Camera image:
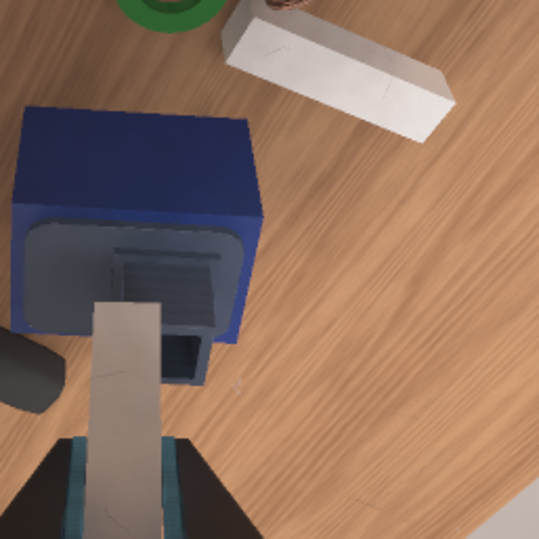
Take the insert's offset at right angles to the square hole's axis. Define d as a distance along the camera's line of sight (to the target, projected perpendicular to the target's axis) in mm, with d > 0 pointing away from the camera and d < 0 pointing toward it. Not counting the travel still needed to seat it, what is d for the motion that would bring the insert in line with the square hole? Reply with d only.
12

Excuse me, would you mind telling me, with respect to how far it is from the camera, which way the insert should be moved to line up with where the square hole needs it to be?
Farther from the camera

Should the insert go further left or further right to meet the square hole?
right

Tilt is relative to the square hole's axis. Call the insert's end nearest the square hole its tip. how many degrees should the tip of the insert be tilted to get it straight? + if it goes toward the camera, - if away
-8°

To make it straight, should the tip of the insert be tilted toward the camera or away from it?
The tip should be tilted 8° away from the camera.
